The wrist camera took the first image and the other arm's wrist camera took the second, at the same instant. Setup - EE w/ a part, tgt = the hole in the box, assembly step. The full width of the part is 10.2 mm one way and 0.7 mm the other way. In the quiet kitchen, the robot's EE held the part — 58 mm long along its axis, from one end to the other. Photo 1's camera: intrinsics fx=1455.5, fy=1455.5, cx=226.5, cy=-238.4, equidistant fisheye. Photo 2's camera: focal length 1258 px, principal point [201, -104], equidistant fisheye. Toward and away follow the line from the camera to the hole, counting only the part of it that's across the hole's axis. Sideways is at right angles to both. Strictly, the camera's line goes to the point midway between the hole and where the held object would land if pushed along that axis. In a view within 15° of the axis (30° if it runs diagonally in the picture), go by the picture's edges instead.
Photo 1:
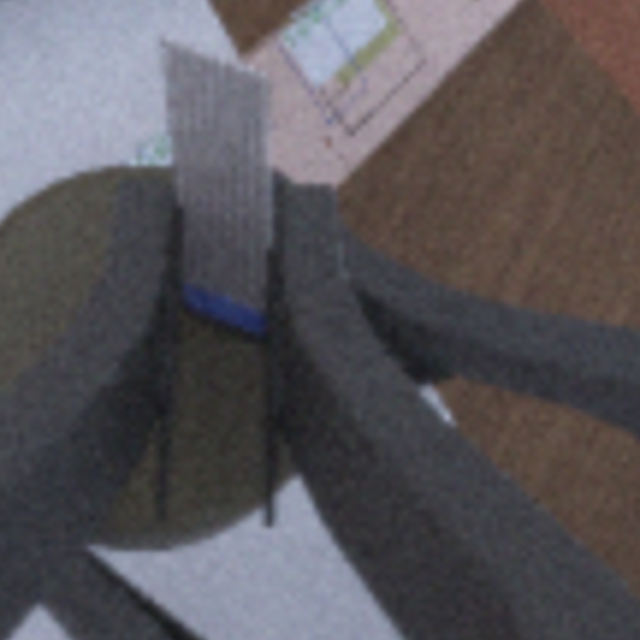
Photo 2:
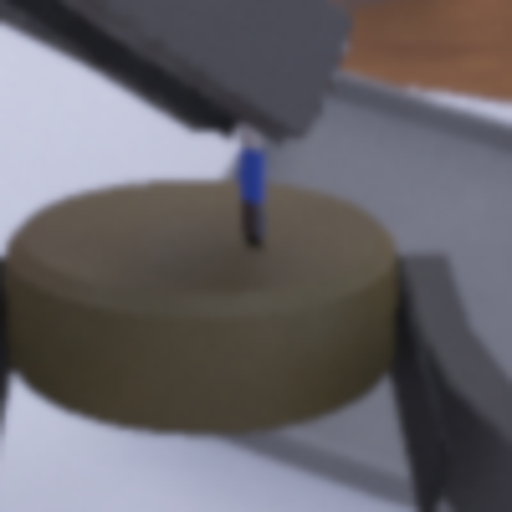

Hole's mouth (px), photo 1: [193, 308]
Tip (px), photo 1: [227, 331]
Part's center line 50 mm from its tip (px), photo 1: [217, 109]
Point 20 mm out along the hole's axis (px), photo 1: [222, 251]
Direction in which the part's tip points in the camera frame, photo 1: [0.02, 0.72, 0.69]
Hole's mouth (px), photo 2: [253, 232]
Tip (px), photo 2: [252, 234]
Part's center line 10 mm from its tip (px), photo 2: [250, 148]
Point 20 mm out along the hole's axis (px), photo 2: [254, 69]
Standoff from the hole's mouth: 2 mm
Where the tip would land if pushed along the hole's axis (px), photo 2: [252, 246]
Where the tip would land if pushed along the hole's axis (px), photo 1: [225, 335]
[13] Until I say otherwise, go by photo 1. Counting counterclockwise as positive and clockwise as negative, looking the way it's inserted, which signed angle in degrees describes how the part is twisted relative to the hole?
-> 11°
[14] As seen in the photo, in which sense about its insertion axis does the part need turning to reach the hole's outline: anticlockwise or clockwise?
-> clockwise
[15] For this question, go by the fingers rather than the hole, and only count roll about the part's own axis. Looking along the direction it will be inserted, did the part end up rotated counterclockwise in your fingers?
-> No
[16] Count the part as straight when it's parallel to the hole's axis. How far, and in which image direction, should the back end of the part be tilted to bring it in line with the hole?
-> 13° to the right
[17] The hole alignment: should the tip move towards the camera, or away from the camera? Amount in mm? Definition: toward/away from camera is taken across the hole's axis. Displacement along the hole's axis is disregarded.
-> Away, 1 mm
